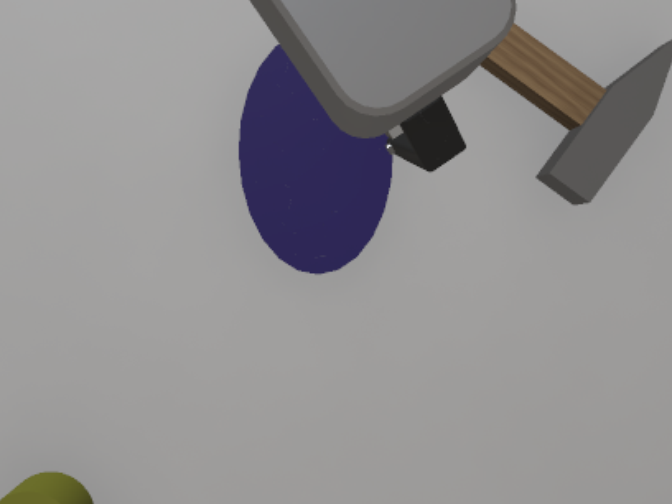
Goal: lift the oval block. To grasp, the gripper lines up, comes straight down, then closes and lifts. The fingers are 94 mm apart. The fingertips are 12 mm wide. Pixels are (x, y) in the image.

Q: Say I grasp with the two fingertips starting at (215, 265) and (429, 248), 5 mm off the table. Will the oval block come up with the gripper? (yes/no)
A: no
